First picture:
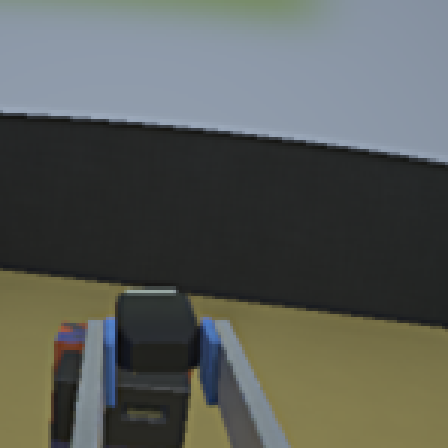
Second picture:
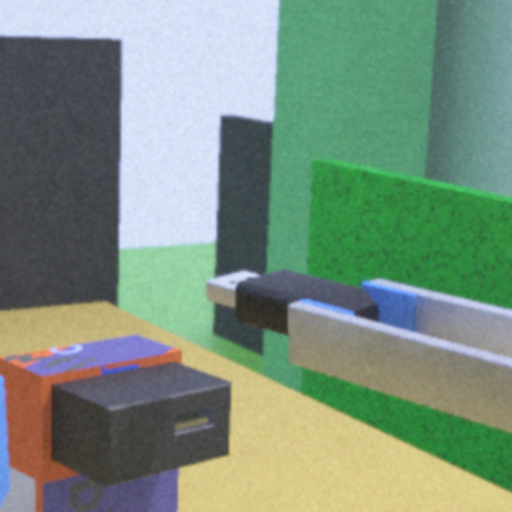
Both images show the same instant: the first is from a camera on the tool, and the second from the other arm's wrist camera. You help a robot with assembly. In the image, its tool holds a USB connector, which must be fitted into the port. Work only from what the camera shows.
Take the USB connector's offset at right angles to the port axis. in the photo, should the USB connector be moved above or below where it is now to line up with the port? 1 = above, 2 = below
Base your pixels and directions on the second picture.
2
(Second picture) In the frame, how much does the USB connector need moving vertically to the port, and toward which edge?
32.5 mm, toward the bottom edge
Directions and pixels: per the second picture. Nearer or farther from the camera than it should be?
nearer
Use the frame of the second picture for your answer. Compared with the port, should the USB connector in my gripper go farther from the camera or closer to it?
It should go farther from the camera.
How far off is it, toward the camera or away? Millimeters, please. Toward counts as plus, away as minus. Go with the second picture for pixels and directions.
+16.3 mm
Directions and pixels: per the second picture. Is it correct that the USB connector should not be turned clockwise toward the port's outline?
No
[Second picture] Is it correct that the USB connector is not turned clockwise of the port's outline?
Yes
